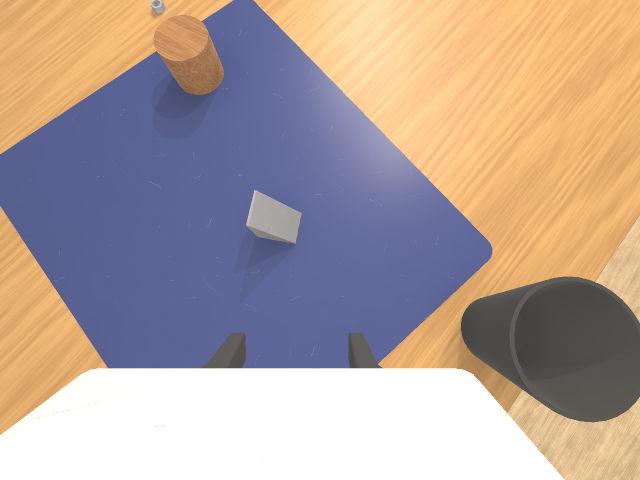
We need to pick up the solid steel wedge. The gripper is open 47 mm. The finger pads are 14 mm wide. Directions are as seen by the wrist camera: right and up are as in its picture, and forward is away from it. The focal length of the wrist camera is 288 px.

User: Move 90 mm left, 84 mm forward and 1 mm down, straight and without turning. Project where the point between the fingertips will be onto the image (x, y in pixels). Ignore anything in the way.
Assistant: (185, 306)

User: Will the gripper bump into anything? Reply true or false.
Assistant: false
